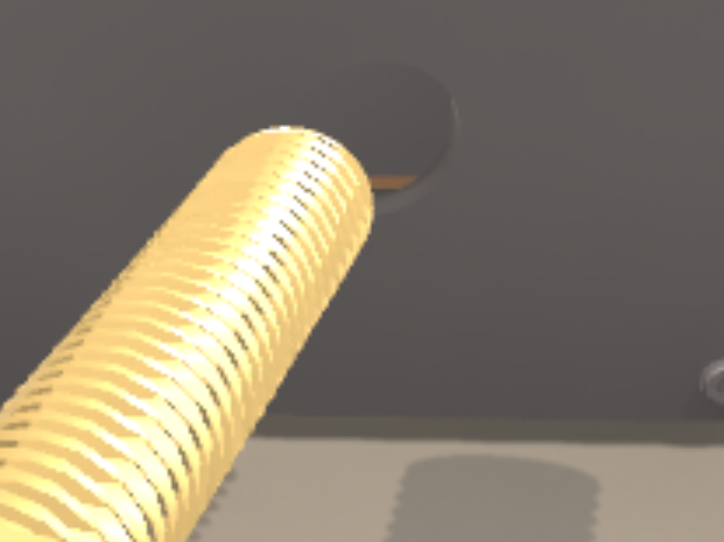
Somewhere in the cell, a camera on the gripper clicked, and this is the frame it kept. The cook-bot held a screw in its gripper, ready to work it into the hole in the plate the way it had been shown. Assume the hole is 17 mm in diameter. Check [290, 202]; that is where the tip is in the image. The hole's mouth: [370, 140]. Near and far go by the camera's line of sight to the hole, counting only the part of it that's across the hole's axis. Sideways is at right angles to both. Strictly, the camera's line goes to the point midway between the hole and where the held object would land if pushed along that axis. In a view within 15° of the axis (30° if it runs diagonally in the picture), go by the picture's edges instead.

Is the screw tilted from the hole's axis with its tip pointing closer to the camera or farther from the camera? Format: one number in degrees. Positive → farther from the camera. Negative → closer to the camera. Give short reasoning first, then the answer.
Tip at [290, 202]
50 mm back along its center line: [122, 432]
If it were straight, that would be at [364, 518]
The difference has a component of 115.5 px closer to the camera
At about 11.26 px/mm, that's 115.5 / 11.26 = 10.3 mm
Its tail end leans asin(10.3 / 50) = 12° that way, so its tip points farther from the camera
So: 12

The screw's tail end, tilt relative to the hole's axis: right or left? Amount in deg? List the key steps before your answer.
Tip at [290, 202]
50 mm back along its center line: [122, 432]
If it were straight, that would be at [364, 518]
The difference has a component of 206.5 px left
At about 14.12 px/mm, that's 206.5 / 14.12 = 14.6 mm
Its tail end leans asin(14.6 / 50) = 17° that way, so its tip points right
So: Left, 17 degrees
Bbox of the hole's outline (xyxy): [282, 61, 459, 215]
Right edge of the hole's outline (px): [458, 114]
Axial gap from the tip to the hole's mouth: 12.6 mm
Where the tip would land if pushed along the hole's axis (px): [277, 146]
